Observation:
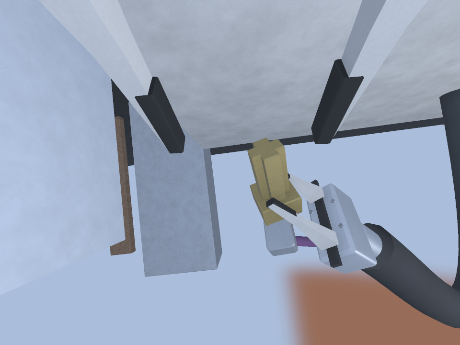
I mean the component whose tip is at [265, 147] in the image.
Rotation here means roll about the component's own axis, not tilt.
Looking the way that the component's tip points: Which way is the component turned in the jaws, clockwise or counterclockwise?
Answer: clockwise
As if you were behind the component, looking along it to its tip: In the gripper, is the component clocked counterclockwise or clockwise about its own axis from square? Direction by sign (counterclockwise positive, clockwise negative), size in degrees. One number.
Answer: -19
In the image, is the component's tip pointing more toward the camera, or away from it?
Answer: toward
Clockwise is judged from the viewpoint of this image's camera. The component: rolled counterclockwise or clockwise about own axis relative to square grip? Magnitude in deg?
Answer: counterclockwise, 19°
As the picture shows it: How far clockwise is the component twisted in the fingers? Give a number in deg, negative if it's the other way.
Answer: -19
